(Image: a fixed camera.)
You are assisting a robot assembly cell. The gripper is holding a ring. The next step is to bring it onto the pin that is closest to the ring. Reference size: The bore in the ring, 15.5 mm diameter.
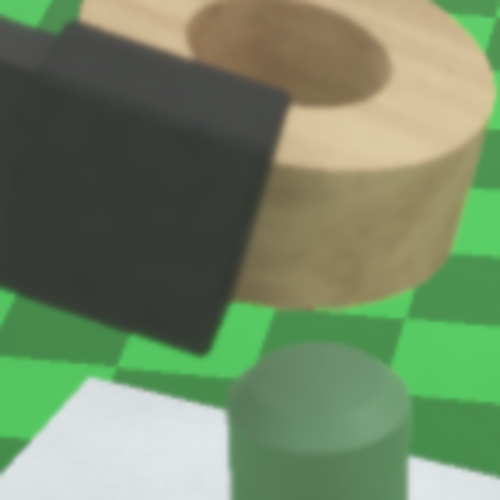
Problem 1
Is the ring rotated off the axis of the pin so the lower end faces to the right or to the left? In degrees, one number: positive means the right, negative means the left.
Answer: -12

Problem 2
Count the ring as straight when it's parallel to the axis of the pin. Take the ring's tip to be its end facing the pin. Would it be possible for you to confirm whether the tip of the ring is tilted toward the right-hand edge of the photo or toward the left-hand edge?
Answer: It is tilted toward the left-hand edge.

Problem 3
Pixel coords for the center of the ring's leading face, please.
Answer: x=257, y=190

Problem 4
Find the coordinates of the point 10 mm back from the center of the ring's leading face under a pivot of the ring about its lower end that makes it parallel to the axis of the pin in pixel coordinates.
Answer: x=254, y=72

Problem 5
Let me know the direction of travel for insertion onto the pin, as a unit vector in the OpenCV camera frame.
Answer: [0.02, 0.81, 0.59]

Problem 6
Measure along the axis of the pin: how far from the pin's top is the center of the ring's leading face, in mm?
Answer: 19 mm

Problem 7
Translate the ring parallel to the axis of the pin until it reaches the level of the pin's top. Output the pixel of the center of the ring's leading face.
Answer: x=263, y=394

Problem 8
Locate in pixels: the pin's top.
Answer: x=317, y=379

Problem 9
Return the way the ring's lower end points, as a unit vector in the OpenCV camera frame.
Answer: [-0.20, 0.77, 0.61]

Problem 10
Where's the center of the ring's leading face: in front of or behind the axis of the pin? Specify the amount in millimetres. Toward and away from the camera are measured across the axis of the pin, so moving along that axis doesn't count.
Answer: 2 mm in front

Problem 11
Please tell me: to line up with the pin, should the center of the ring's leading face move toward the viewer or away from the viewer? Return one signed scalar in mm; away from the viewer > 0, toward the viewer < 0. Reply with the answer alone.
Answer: 2

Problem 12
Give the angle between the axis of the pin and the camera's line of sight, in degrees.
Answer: 56

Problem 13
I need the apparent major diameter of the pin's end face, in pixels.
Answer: 135

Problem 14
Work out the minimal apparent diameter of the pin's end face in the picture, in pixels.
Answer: 75

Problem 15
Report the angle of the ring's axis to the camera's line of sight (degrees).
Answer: 57

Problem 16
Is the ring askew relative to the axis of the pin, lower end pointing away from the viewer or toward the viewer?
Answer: Away

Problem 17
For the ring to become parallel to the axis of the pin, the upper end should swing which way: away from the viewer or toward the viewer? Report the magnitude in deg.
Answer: 3 deg away
